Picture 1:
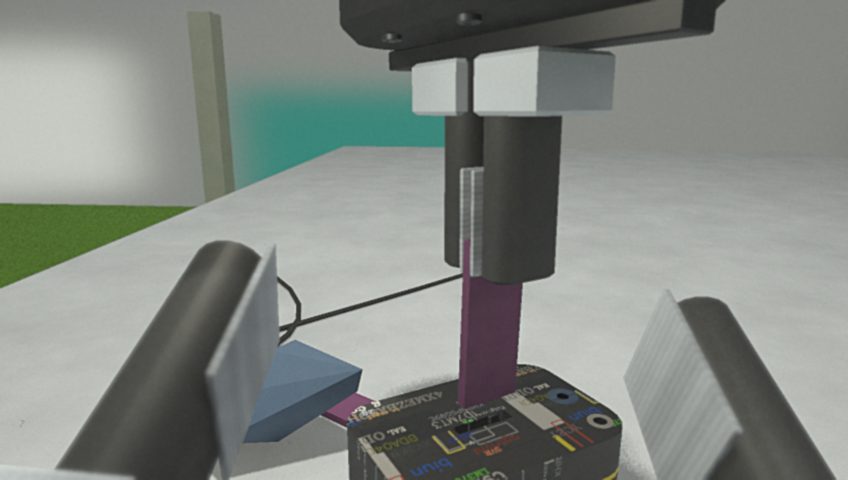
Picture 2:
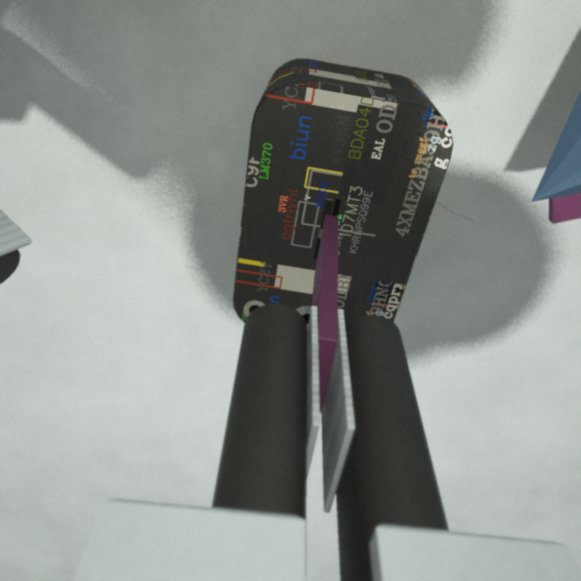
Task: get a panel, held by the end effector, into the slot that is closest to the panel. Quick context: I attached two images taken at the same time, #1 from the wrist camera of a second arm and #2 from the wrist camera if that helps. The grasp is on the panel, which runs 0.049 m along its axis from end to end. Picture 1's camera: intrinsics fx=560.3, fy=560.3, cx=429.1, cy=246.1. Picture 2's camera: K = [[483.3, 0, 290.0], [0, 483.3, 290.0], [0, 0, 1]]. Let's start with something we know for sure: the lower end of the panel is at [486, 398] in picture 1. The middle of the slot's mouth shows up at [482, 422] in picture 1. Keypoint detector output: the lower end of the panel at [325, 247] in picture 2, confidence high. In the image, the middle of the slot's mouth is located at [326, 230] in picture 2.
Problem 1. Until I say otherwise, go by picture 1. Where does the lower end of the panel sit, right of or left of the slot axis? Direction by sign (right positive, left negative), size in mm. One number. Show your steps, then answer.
Tip at [486, 398], slot at [482, 422]
Gap along the axis ≈ 7.4 mm
Pushed straight in, it lands at [486, 421]
Its miss has a component of 3.4 px right
Scale that way ≈ 3.44 px/mm
Offset = 3.4 / 3.44 = 1.0 mm
Answer: 1.0

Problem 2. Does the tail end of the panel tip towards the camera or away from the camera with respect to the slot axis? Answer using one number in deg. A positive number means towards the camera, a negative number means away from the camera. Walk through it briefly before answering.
Tip at [486, 398]
30 mm back along its center line: [492, 302]
If it were straight, that would be at [490, 301]
The difference has a component of 0.9 px towards the camera
At about 1.27 px/mm, that's 0.9 / 1.27 = 0.7 mm
Its tail end leans asin(0.7 / 30) = 1° that way, so its tip points away from the camera
Answer: 1

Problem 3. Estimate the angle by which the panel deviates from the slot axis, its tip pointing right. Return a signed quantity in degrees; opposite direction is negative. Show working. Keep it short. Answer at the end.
Tip at [486, 398]
30 mm back along its center line: [492, 302]
If it were straight, that would be at [490, 301]
The difference has a component of 1.8 px right
At about 3.66 px/mm, that's 1.8 / 3.66 = 0.5 mm
Its tail end leans asin(0.5 / 30) = 1° that way, so its tip points left
Answer: -1

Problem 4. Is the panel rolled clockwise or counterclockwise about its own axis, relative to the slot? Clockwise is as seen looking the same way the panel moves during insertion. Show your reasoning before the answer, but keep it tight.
Across its tip, its midline runs from [460, 407] to [511, 390]
Matched to the slot, that would run from [460, 406] to [512, 391]
So it's rolled about 2° counterclockwise
Answer: counterclockwise

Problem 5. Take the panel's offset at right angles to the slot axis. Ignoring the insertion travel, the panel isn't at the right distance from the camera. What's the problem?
It's too far from the camera.
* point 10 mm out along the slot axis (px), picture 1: [483, 391]
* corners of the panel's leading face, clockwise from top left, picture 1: [457, 404], [508, 388], [515, 393], [464, 410]
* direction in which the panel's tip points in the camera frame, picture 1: [-0.02, 0.96, 0.28]
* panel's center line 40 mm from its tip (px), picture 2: [320, 347]
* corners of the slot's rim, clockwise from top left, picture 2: [326, 196], [341, 199], [327, 261], [313, 258]
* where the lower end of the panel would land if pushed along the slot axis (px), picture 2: [325, 234]
